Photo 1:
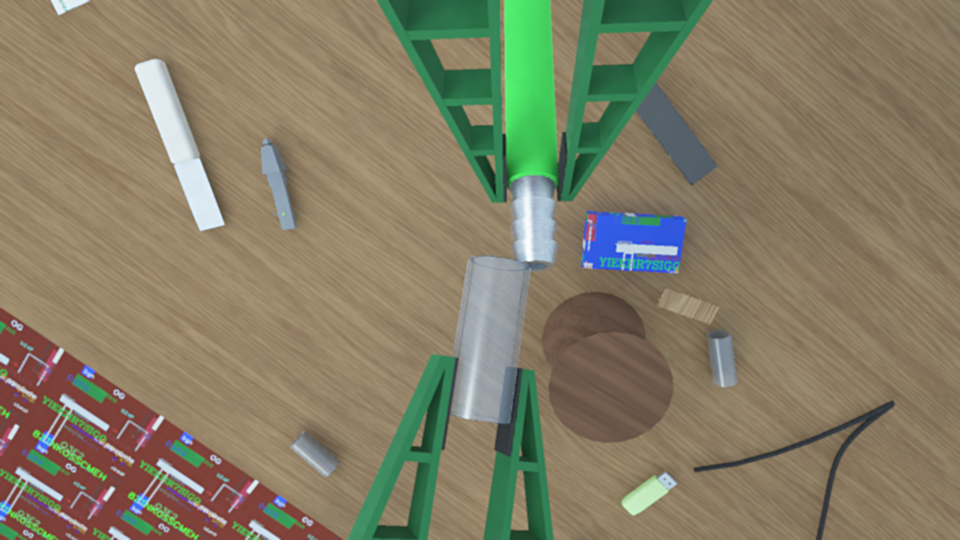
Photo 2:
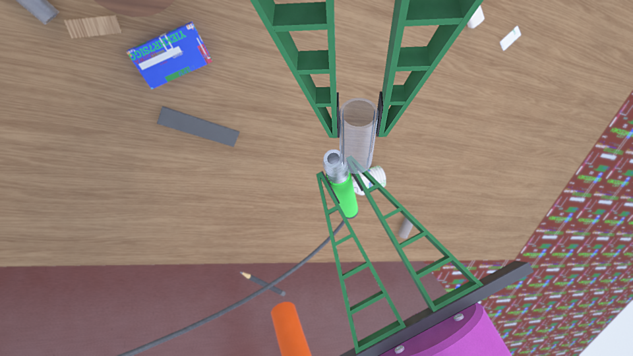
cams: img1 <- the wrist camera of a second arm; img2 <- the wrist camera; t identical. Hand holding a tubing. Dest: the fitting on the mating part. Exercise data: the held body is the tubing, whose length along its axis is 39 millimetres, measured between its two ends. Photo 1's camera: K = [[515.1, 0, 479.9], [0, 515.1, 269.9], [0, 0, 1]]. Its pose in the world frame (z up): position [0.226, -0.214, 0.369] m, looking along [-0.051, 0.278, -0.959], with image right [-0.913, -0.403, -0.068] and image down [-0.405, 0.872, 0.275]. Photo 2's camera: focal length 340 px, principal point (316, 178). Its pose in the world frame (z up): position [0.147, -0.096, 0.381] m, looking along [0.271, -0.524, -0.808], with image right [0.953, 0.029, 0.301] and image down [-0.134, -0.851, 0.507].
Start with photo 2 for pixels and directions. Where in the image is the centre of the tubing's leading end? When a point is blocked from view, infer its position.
(355, 160)
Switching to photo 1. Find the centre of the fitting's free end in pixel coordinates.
(534, 266)
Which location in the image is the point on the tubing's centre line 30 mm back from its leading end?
(482, 380)
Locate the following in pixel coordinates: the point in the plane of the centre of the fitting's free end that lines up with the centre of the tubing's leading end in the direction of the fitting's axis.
(499, 257)
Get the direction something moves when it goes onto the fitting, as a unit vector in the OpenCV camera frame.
[0.01, -0.95, 0.31]
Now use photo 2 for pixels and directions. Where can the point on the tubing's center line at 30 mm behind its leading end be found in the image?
(357, 125)
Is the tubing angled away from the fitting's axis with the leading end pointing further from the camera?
No
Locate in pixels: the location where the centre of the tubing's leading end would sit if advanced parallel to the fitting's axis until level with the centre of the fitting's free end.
(355, 161)
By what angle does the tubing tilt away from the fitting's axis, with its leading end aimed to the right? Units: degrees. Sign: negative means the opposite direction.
-7
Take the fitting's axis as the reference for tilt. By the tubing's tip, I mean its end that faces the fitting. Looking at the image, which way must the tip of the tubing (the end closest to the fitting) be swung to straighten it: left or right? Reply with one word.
right
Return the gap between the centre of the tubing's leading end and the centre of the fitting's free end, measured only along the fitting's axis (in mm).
1.6 mm
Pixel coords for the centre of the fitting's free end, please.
(333, 158)
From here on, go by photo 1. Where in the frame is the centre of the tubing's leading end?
(499, 263)
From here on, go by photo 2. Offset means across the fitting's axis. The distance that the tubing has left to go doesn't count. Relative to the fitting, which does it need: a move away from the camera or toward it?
away
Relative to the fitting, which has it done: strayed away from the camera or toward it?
toward
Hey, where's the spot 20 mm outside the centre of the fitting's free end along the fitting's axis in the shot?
(328, 143)
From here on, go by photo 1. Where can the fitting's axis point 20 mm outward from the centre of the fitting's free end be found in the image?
(536, 338)
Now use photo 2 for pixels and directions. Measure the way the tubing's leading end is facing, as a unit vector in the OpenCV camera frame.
[0.07, 0.46, 0.89]
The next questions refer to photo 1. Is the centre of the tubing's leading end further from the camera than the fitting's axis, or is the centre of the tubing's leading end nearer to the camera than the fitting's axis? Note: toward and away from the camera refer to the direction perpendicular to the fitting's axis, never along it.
Nearer
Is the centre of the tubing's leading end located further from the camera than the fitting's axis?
No
